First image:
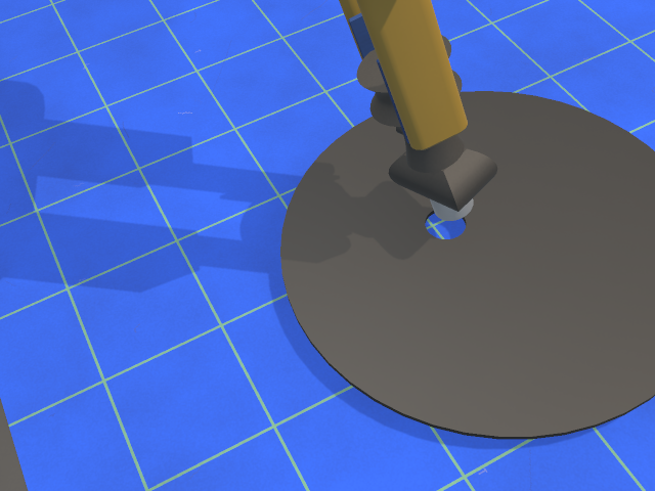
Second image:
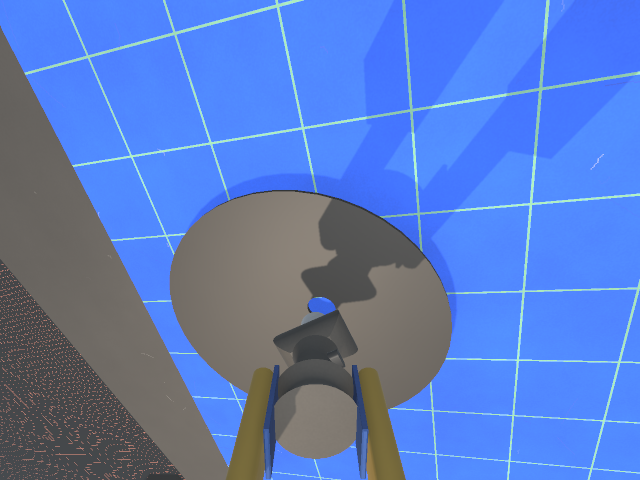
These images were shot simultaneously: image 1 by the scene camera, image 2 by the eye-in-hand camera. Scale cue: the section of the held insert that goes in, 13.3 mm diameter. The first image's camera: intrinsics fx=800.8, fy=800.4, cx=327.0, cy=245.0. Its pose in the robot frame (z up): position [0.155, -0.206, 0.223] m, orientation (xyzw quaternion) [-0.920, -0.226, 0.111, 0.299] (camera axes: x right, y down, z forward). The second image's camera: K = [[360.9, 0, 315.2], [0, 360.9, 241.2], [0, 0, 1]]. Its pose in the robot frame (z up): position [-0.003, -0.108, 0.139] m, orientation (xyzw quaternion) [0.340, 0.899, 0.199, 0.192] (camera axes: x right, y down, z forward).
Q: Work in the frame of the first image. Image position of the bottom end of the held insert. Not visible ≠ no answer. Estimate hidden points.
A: (454, 207)

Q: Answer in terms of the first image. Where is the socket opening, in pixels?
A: (445, 223)

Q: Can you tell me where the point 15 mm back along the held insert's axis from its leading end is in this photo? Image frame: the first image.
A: (442, 174)

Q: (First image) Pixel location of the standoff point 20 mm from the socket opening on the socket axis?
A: (448, 184)

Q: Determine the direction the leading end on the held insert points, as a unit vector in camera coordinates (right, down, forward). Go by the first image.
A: [0.35, 0.66, 0.66]

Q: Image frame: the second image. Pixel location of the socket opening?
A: (321, 308)

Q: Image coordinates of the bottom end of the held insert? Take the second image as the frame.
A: (315, 324)

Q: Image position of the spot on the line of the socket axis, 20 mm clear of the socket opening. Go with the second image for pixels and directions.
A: (312, 338)

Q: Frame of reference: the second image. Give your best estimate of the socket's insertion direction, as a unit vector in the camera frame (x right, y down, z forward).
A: [0.21, -0.49, 0.85]

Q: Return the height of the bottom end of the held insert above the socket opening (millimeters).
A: 8.7

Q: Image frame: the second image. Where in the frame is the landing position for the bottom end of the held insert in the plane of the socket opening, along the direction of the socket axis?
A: (319, 311)

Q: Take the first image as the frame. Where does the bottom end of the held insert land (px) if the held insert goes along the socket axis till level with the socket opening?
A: (452, 223)

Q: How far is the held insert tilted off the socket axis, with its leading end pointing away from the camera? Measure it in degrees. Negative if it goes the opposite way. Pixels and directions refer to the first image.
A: -5

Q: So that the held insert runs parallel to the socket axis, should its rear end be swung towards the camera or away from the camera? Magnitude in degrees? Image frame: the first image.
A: 5° towards

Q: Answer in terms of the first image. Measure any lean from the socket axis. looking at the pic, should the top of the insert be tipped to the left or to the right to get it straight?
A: right

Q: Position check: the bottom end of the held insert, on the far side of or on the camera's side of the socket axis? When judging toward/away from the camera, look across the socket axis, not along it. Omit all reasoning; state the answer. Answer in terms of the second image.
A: Far side

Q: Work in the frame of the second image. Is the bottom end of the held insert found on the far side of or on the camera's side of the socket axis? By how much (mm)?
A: 2.4 mm to the far side
